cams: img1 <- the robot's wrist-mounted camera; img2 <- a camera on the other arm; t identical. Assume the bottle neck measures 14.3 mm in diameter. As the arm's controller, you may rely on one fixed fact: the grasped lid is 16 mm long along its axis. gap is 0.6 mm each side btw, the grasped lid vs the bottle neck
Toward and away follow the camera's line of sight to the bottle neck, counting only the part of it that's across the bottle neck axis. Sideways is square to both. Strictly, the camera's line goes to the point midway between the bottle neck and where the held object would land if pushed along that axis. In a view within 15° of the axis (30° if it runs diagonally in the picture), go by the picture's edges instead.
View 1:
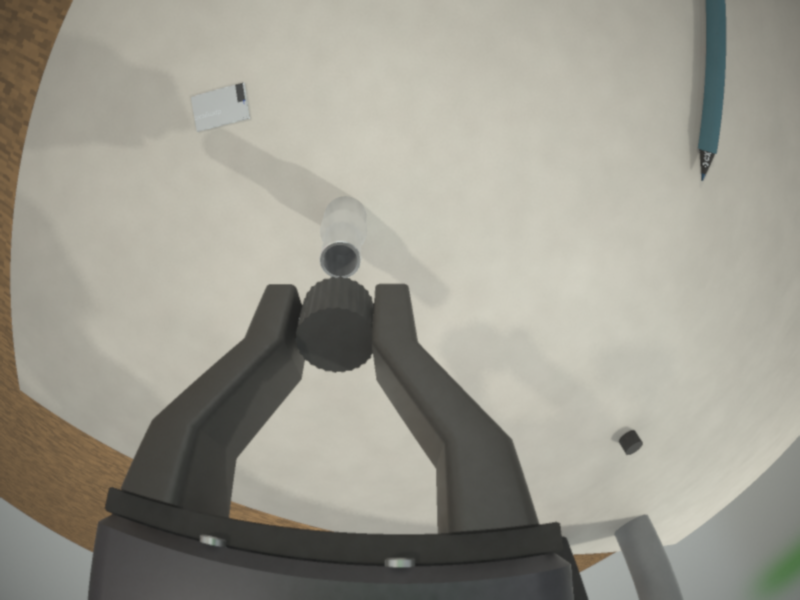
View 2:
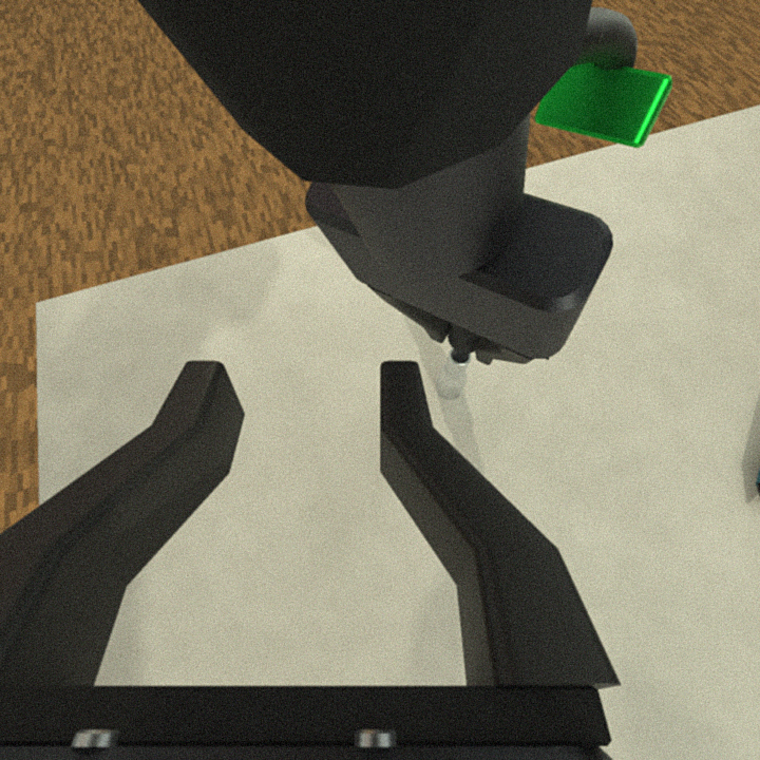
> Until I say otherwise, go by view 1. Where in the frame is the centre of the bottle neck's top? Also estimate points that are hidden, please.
[340, 260]
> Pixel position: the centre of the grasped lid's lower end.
[338, 308]
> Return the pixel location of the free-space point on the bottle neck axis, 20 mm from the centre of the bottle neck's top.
[337, 289]
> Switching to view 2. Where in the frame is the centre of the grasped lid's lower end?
[465, 338]
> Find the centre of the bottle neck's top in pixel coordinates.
[460, 355]
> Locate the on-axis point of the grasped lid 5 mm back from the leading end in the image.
[466, 333]
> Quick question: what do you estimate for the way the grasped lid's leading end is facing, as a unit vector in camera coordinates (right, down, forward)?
[0.00, 0.44, 0.90]
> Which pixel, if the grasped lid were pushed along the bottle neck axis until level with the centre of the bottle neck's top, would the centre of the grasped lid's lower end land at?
[458, 359]
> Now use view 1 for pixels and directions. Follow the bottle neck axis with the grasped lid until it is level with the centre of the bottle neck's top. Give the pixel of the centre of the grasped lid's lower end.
[341, 269]
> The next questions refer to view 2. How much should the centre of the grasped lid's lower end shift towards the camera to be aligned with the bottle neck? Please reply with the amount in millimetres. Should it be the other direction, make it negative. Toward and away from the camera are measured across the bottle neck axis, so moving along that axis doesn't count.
-3.3
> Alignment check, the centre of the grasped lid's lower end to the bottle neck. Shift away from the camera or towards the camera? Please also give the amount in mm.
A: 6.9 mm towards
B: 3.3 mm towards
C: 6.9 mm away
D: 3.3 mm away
D
